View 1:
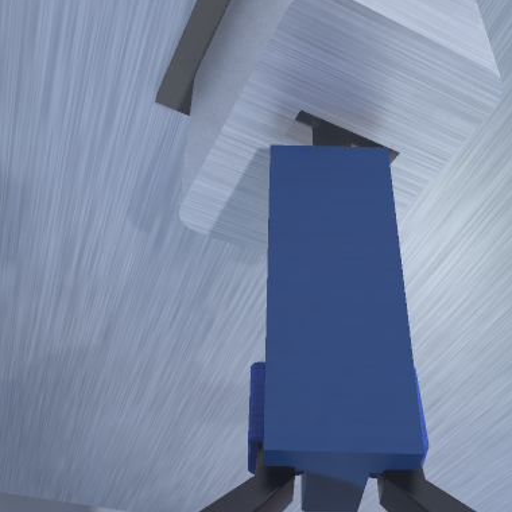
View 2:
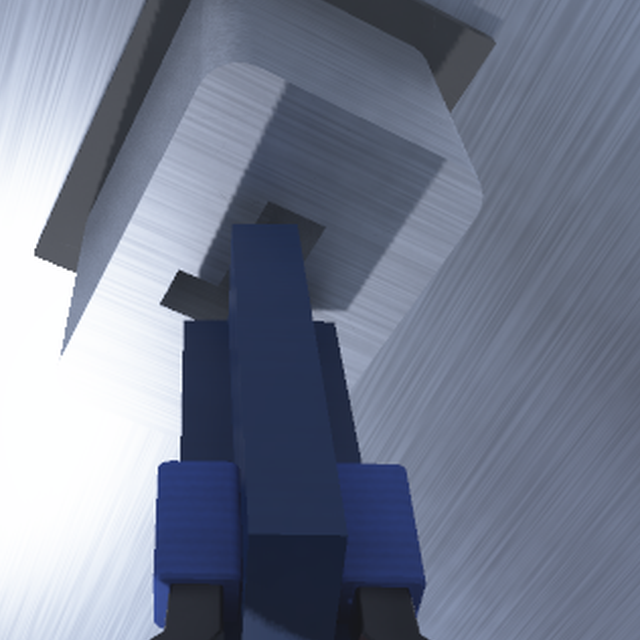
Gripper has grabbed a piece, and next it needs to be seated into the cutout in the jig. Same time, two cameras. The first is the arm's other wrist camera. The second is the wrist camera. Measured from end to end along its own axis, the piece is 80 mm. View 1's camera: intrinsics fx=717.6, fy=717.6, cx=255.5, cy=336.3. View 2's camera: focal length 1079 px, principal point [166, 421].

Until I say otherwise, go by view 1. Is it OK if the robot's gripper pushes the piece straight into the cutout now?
No. Twist the piece 25° clockwise, as seen from its back end. Then guide it straight in.
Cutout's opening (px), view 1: [322, 172]
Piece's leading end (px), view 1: [324, 189]
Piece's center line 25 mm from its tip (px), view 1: [327, 264]
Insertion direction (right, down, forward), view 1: [0.02, -0.80, 0.60]
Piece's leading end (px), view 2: [260, 293]
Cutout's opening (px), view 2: [259, 275]
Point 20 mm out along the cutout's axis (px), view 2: [263, 334]
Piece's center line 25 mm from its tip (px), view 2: [267, 369]
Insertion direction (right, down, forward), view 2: [0.04, -0.62, 0.79]
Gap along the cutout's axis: 6.6 mm
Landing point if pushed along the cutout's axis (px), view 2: [259, 275]
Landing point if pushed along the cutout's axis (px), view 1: [323, 172]
